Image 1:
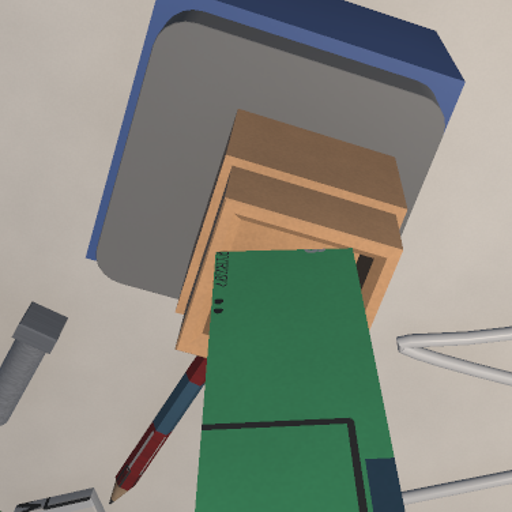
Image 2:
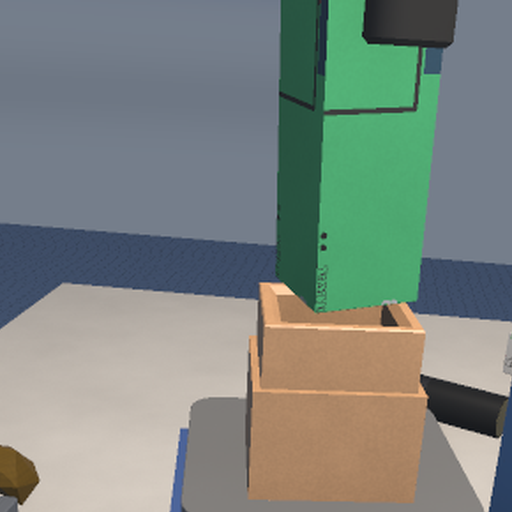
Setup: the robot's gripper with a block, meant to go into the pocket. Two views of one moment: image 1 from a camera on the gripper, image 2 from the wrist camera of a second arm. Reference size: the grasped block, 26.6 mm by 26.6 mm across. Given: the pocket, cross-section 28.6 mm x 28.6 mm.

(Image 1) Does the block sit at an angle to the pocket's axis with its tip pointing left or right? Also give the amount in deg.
4° left
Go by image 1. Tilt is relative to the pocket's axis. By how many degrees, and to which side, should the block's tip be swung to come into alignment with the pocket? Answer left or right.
4 degrees, right
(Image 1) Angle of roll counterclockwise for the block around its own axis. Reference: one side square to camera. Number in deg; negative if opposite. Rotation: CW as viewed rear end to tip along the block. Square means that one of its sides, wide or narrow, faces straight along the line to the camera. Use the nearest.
-3
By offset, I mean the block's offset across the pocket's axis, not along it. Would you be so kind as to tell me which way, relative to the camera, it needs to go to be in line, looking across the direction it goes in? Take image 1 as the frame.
Away from the camera
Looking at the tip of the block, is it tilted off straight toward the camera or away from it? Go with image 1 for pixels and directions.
Toward
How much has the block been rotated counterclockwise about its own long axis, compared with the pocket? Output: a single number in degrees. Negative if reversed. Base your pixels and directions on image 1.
18
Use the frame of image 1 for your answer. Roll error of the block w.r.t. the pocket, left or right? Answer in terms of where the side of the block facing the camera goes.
left
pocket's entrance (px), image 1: [286, 301]
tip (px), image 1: [284, 305]
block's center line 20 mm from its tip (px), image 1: [288, 375]
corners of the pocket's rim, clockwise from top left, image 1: [240, 224], [375, 263], [329, 373], [200, 339]
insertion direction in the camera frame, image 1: [-0.02, -0.34, 0.94]
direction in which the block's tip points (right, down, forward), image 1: [-0.09, -0.39, 0.91]
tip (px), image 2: [344, 288]
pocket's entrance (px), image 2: [336, 304]
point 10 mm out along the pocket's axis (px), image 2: [339, 265]
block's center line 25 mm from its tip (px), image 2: [350, 187]
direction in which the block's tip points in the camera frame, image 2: [-0.03, 0.87, 0.49]
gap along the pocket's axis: 4.0 mm
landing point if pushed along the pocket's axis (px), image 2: [342, 304]
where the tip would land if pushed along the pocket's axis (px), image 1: [285, 294]
